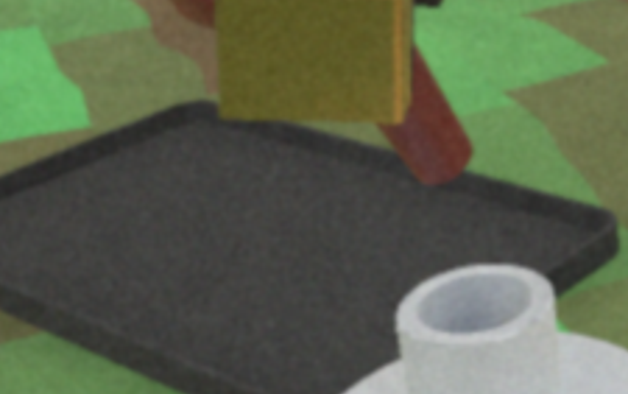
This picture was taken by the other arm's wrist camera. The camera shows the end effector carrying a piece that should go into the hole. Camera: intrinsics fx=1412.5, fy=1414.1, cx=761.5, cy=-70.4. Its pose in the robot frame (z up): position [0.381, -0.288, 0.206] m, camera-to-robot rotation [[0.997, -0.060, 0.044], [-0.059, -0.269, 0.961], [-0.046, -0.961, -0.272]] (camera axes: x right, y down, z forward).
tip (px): (444, 159)
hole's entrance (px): (475, 302)
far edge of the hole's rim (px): (472, 274)
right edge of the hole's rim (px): (532, 292)
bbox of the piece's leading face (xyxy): [415, 136, 473, 184]
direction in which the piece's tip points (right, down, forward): [0.30, 0.74, 0.60]
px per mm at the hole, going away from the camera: 2.9
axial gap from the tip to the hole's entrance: 25 mm
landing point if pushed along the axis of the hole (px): (459, 289)
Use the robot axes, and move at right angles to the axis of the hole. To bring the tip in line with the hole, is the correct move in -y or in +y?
-y
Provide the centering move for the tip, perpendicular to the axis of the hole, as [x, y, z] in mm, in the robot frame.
[3.4, -4.8, 0.0]
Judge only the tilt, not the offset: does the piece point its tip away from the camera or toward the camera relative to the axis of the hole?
away
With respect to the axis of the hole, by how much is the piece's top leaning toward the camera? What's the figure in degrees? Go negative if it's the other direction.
+18.4
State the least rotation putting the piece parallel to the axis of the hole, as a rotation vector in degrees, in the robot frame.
[-21, 17, 0]
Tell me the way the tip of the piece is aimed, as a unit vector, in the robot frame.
[0.28, 0.36, -0.89]
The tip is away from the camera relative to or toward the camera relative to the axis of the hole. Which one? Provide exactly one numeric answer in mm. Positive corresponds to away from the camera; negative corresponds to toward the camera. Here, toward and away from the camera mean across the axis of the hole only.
+5
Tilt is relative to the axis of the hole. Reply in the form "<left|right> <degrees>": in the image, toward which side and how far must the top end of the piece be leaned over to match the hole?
right 20.2
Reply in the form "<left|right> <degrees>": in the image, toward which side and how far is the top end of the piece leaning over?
left 20.2
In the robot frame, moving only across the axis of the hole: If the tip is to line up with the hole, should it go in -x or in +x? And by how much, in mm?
3 mm +x
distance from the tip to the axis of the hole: 6 mm
